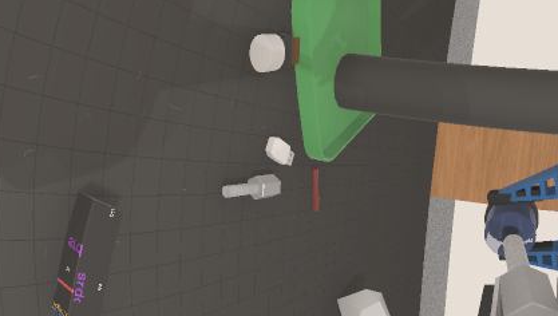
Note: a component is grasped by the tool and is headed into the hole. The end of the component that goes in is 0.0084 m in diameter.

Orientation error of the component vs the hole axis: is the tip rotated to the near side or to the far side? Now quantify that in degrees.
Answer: 1° to the far side
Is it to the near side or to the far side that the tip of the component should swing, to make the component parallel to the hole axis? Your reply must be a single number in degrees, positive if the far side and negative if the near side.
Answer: -1
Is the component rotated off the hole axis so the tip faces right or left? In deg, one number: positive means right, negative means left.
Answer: -7
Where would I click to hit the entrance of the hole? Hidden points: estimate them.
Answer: [510, 235]
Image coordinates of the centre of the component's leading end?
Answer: [513, 243]
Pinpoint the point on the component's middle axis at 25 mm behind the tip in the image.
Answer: [519, 271]
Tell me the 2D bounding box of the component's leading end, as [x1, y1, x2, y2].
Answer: [503, 234, 523, 251]
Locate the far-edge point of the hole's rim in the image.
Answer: [509, 244]
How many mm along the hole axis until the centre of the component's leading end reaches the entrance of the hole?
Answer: 6.8 mm
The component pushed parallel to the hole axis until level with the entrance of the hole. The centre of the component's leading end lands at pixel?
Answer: [513, 236]
